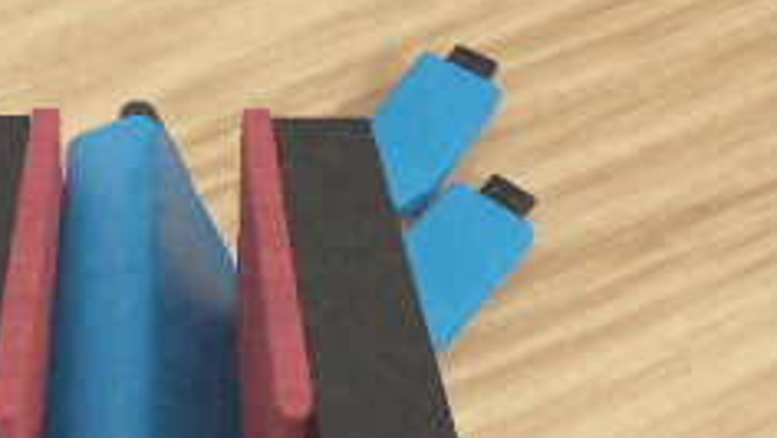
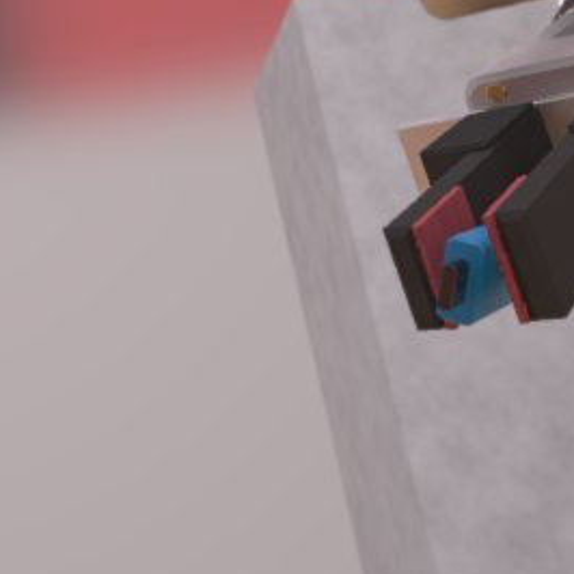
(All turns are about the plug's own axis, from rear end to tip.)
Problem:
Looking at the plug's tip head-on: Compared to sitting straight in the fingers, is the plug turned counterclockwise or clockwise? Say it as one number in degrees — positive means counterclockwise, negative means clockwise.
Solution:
-24

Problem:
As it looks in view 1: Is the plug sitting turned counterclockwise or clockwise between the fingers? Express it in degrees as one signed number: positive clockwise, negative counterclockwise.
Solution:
-24
